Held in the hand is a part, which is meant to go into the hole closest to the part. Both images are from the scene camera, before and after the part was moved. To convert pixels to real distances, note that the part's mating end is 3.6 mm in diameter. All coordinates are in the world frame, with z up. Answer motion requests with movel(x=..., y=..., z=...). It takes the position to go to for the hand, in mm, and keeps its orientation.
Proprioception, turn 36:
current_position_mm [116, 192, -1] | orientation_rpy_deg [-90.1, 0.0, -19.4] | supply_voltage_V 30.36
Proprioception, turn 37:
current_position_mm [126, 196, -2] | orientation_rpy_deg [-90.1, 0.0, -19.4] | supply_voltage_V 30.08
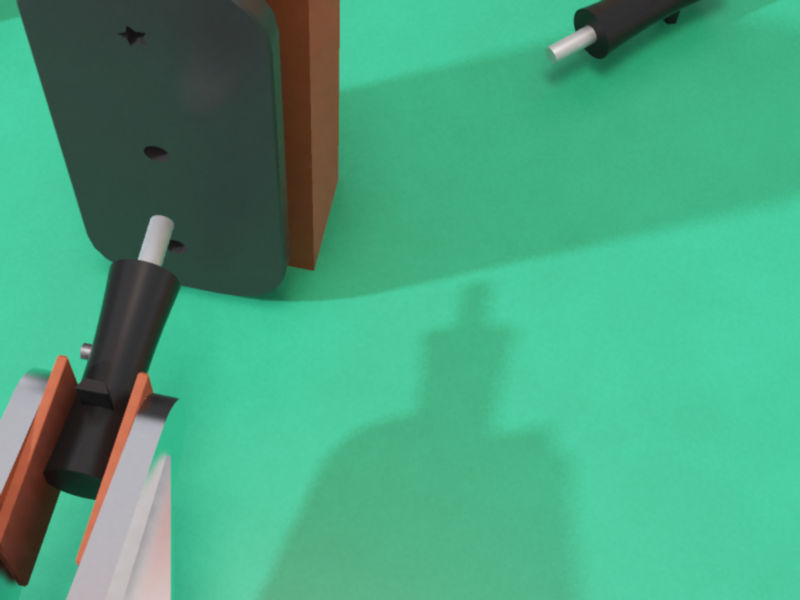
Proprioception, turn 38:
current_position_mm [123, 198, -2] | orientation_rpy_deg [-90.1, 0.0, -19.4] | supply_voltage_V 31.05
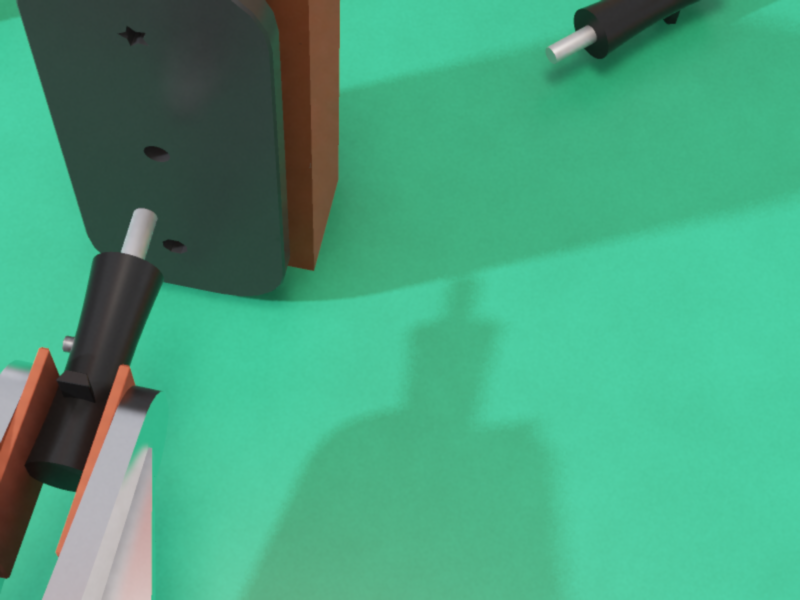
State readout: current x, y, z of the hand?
[123, 198, -2]

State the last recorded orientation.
[-90.1, 0.0, -19.4]
